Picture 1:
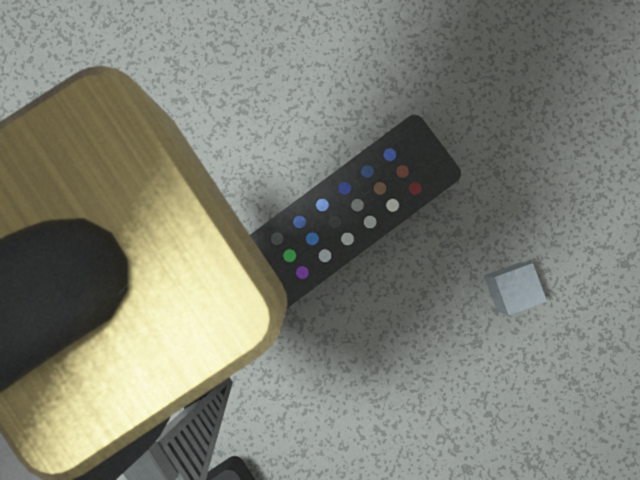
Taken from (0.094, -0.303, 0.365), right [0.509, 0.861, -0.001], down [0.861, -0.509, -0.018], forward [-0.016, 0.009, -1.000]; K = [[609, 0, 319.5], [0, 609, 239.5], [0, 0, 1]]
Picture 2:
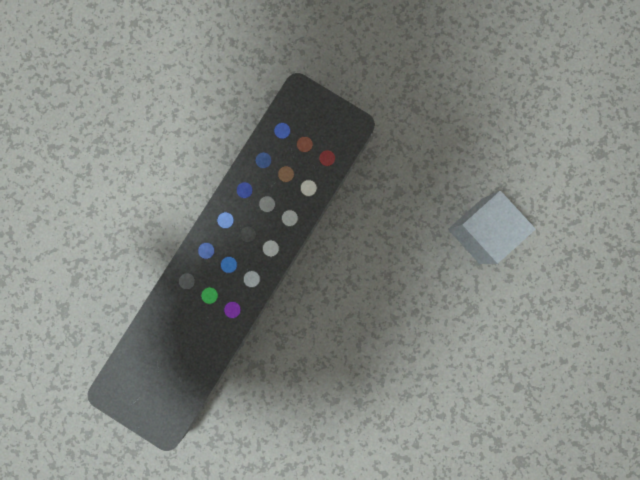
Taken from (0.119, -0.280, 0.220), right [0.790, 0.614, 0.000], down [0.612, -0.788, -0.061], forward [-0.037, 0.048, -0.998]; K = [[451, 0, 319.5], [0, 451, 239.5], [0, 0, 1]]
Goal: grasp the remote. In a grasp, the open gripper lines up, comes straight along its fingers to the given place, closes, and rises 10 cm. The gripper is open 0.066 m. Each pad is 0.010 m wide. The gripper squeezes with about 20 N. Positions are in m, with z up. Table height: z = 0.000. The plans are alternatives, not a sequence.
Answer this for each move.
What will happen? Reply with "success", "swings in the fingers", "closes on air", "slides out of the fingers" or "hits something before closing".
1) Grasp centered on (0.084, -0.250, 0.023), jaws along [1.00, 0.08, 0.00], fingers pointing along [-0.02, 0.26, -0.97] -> closes on air
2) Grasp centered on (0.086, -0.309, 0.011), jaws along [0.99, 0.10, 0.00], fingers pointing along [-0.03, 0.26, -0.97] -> success
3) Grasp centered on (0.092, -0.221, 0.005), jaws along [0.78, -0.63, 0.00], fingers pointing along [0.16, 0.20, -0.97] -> slides out of the fingers
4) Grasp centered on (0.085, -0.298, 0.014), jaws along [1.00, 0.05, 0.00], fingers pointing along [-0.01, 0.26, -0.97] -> success
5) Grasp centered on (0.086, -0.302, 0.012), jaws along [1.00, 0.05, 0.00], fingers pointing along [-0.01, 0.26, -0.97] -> success
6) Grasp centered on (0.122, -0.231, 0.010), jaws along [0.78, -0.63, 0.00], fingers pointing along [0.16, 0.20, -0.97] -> hits something before closing
